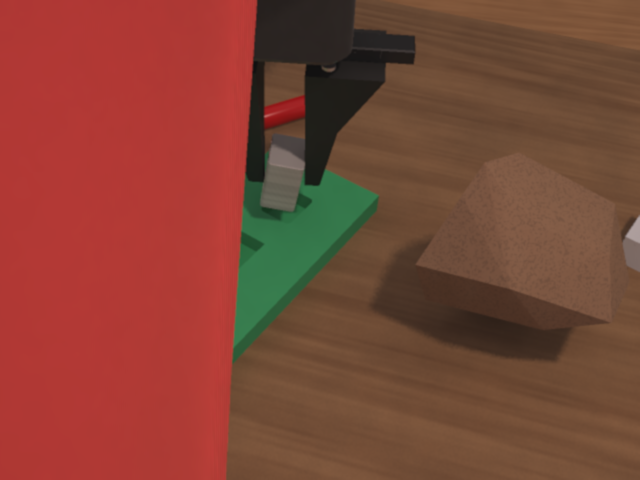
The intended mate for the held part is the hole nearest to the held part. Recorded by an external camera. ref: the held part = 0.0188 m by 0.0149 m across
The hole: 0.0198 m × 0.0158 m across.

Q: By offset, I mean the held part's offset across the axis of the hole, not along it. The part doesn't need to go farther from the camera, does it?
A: Yes, it does.
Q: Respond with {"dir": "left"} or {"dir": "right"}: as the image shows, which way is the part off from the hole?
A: {"dir": "left"}
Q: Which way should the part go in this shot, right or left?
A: It should go right.
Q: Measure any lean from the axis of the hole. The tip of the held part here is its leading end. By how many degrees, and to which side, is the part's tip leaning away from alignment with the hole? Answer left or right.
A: 7 degrees, left
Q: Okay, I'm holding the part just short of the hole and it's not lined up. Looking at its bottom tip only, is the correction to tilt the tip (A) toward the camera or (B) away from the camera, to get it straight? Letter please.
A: A
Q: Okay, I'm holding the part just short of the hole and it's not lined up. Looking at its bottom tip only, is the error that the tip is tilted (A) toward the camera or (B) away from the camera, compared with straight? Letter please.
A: B
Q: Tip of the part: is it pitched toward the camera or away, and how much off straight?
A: Away, 3°
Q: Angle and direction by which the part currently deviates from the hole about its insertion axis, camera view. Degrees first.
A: 31° counterclockwise
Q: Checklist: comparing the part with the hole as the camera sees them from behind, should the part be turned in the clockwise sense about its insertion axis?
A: Yes
